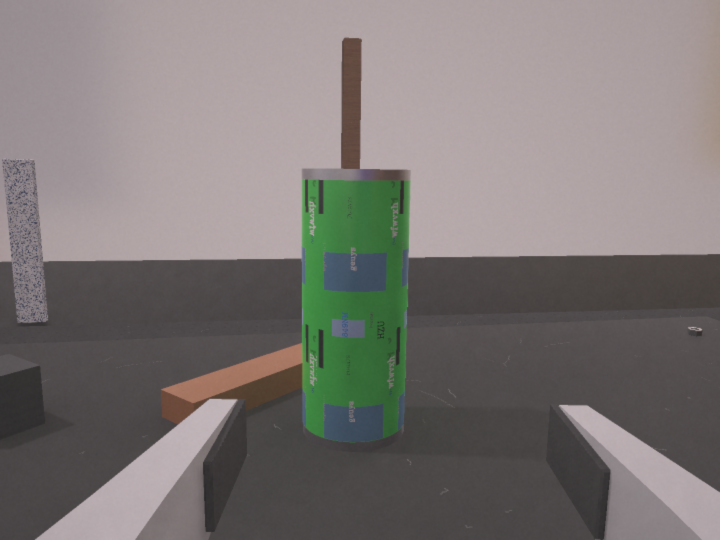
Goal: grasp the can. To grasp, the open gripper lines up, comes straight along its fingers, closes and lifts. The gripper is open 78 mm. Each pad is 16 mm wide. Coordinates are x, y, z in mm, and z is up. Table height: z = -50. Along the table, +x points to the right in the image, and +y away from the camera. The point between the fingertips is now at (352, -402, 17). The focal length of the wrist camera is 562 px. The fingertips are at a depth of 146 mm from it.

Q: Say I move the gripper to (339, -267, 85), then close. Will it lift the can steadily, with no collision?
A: Yes.
